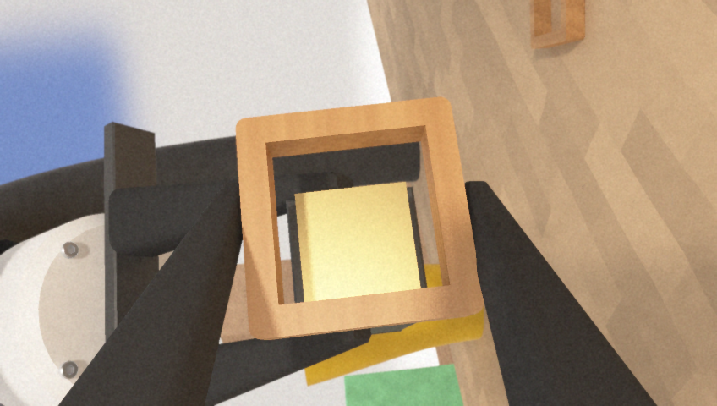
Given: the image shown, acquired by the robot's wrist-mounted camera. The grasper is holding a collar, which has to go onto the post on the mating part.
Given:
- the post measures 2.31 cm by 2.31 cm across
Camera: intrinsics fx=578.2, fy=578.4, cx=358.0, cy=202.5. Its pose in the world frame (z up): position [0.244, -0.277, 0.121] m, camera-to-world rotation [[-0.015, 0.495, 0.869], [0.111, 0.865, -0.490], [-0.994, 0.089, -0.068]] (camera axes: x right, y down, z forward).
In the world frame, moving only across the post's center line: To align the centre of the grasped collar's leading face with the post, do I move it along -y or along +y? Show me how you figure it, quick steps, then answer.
Move right ≈ 0.3 mm, along [-0.01, 0.11, -0.99]
Move toward the bottom of the picture ≈ 3.1 mm, along [0.26, 0.96, 0.10]
y: 0.3 × 0.11 + 3.1 × 0.96 = 3.0 mm
So: +y

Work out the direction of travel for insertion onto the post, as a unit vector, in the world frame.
[0.96, -0.26, -0.04]

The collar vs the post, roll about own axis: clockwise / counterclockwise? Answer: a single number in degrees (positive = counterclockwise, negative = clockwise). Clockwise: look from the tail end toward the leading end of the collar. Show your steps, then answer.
Across its leading end, its midline runs from (250, 233) to (458, 210)
Matched to the post, that would run from (250, 233) to (458, 210)
So it's rolled about 0°
So: 0

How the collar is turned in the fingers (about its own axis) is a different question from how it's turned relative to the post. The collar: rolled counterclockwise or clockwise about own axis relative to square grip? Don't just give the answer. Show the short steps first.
Across its leading end, its midline runs from (250, 233) to (458, 210)
Square in the fingers, that would run from (250, 222) to (460, 221)
So it's rolled about 6° counterclockwise
So: counterclockwise

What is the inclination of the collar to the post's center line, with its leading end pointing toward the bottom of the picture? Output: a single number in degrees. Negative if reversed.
0

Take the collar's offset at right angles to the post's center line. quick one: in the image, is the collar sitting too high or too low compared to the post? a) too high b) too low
a

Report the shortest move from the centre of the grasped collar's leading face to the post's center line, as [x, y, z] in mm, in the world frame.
[0.8, 3.0, 0.0]
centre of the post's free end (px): (356, 242)
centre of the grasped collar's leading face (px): (355, 221)
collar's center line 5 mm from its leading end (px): (355, 216)
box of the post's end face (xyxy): [294, 181, 421, 306]
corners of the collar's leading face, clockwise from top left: (243, 135), (443, 113), (476, 315), (258, 341)
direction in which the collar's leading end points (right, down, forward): [0.00, 0.25, 0.97]

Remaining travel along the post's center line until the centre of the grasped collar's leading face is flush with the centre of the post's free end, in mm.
Hard to tell from nearly end-on: about 0 to 9 mm. A look from the side would help.
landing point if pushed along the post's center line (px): (355, 227)
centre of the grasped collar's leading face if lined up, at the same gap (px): (356, 237)
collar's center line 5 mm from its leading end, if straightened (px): (355, 216)
